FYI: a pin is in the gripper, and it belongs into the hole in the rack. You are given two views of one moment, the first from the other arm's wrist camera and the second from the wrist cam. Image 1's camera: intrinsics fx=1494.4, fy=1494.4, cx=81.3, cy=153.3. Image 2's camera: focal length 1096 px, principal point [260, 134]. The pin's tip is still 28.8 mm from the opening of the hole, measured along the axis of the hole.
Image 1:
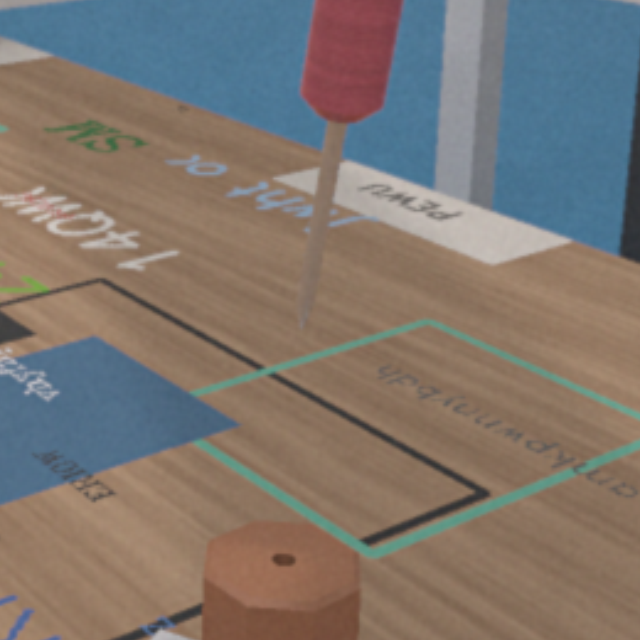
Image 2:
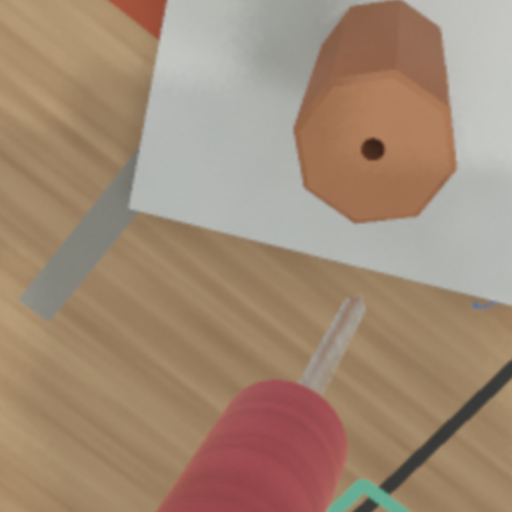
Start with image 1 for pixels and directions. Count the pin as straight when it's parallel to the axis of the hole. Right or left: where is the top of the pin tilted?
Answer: right
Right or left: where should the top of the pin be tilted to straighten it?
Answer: left
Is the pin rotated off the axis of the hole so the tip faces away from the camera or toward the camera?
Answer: Away
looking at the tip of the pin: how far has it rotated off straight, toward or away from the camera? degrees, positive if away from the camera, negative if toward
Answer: +7.4°
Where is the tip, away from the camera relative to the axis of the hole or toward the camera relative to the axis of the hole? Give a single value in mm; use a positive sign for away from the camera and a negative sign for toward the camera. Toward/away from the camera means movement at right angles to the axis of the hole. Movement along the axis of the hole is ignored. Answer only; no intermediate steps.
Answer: 5.2
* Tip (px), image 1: [301, 328]
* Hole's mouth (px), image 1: [283, 559]
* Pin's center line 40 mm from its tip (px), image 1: [356, 17]
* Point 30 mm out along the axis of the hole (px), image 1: [292, 335]
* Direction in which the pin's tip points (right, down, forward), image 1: [-0.09, 0.90, 0.43]
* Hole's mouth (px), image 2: [372, 149]
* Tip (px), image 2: [359, 296]
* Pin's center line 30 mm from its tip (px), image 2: [284, 438]
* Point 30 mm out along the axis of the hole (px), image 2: [361, 251]
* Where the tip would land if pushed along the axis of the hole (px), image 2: [371, 190]
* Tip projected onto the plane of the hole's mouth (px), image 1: [292, 538]
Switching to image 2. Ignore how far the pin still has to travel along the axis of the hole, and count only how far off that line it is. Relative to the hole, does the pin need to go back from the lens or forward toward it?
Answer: Forward toward the lens, 5.3 mm.
